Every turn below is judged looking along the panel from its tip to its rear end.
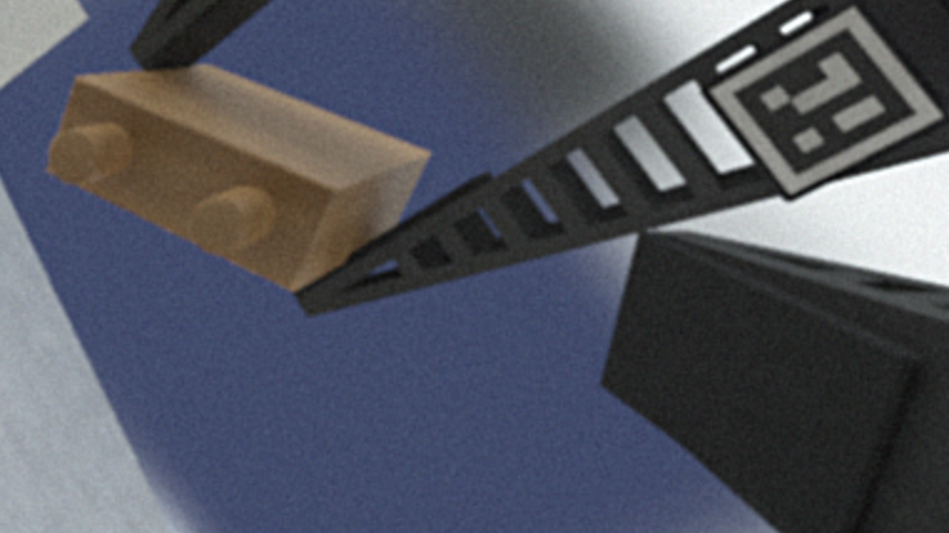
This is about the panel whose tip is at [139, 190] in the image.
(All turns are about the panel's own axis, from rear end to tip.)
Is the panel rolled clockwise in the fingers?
no
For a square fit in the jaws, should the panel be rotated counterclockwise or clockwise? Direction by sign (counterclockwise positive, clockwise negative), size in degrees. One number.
-32
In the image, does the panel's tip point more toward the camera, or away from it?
toward
